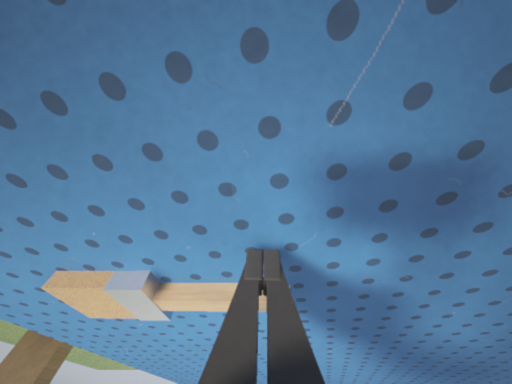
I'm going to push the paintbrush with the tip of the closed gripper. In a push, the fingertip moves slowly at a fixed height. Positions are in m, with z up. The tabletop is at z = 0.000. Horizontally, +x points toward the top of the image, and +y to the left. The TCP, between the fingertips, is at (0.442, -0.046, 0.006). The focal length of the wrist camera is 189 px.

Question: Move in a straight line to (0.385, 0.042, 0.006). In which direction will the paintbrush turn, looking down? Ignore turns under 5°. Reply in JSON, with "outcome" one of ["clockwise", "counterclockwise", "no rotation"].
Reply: {"outcome": "no rotation"}

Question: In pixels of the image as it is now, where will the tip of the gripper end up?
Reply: (146, 297)

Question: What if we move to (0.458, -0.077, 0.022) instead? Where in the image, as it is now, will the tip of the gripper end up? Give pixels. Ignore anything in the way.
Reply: (337, 273)

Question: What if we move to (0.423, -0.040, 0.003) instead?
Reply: (254, 271)

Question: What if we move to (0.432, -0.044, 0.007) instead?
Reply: (260, 270)
